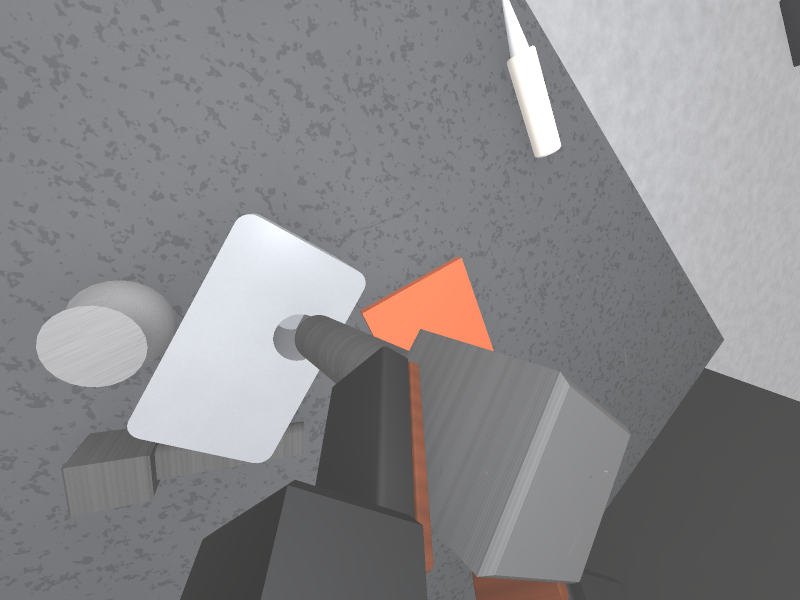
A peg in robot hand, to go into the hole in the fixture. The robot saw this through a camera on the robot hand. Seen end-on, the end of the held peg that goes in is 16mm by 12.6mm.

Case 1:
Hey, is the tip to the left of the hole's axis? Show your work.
Tip at (317, 337), hole at (299, 337)
Gap along the axis ≈ 8.1 mm
Pushed straight in, it lands at (314, 329)
Its miss has a component of 16.8 px right
Scale that way ≈ 2.8 px/mm
Offset = 16.8 / 2.8 = 6.0 mm
=> No
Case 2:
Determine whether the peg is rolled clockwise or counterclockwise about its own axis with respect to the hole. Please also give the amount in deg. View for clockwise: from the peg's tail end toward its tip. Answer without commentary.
Clockwise, 5 degrees
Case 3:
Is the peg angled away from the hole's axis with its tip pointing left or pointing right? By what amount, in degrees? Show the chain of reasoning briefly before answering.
Tip at (317, 337)
50 mm back along its center line: (392, 382)
If it were straight, that would be at (350, 416)
The difference has a component of 51.1 px right
At about 4.58 px/mm, that's 51.1 / 4.58 = 11.2 mm
Its tail end leans asin(11.2 / 50) = 13° that way, so its tip points left
=> Left, 13 degrees
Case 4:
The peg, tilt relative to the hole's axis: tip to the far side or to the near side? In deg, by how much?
Far side, 4 degrees
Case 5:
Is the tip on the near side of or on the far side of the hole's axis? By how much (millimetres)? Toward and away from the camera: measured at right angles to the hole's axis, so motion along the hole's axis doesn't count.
Near side, 1.0 mm
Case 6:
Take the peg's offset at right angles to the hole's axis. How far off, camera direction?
1.0 mm too close to the camera.
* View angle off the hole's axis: 21 degrees
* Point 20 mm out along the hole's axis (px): (305, 359)
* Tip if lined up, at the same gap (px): (301, 345)
